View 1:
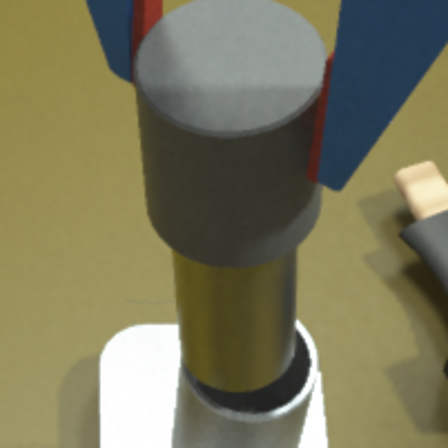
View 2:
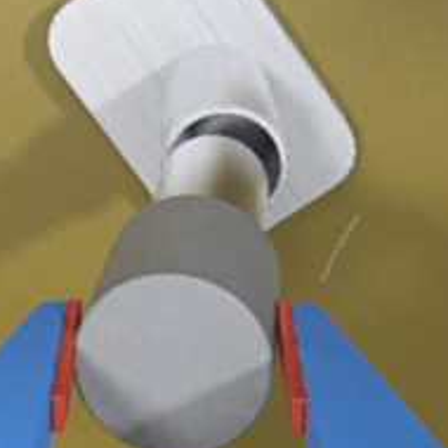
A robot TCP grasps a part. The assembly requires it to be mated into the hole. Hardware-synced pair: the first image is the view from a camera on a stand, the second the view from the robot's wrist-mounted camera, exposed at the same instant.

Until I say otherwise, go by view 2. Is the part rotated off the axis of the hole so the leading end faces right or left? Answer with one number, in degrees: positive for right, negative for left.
7
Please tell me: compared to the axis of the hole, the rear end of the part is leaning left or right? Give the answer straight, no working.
Left
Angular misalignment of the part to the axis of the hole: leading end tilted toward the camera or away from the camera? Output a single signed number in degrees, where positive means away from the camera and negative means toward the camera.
1
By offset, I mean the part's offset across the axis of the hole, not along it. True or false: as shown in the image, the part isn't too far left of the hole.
False
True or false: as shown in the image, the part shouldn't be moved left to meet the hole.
True
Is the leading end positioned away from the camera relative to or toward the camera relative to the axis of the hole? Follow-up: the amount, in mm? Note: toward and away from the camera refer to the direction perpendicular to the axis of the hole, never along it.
Away, 1 mm
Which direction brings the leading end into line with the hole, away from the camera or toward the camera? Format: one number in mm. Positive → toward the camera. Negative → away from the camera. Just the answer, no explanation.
1
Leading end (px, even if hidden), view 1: [237, 348]
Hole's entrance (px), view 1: [249, 358]
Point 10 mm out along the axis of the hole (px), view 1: [255, 326]
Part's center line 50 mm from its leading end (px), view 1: [232, 136]
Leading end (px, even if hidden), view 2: [214, 183]
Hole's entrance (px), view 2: [224, 167]
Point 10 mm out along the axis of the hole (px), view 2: [226, 188]
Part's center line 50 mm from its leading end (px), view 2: [183, 315]
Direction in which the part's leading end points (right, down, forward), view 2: [0.11, -0.28, 0.95]
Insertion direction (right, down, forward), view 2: [-0.01, -0.28, 0.96]
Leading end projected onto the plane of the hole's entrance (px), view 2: [214, 175]
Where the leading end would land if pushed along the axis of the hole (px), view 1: [235, 360]
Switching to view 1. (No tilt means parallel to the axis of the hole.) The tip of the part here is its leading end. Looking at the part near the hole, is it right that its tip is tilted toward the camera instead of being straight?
Yes
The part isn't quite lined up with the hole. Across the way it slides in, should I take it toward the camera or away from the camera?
away
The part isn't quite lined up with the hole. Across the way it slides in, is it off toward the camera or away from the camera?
toward
